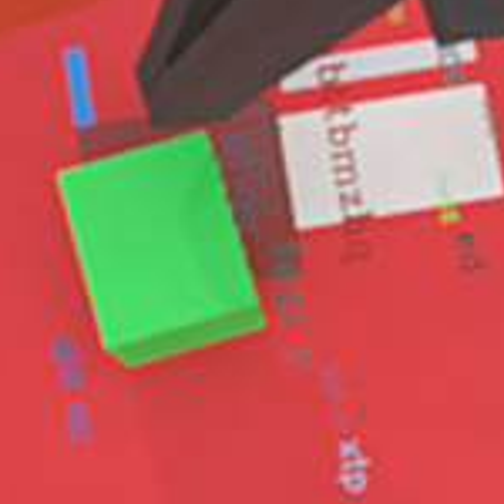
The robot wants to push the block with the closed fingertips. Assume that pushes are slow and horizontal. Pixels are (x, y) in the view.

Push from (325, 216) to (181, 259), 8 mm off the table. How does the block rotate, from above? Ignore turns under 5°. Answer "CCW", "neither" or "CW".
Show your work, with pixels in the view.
In the view, it goes mostly left.
The center of mass is at (165, 253). Projected to the push's height, it's at (171, 260).
The push's line passes through the center of mass.
Pushing left, through the center of mass, slides it with almost no turn.
Answer: neither
